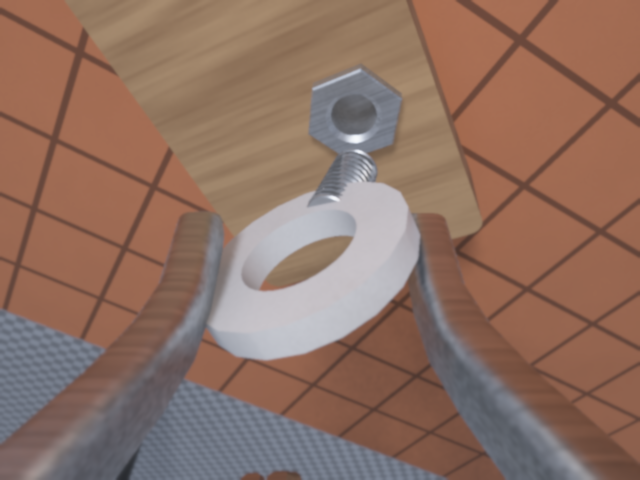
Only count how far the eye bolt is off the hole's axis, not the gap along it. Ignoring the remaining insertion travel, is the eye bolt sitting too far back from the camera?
Yes.
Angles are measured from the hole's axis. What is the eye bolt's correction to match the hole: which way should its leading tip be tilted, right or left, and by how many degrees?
Left, 15 degrees
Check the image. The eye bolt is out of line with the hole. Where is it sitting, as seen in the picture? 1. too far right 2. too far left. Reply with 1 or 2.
1
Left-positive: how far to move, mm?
1 mm
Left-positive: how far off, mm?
-1 mm
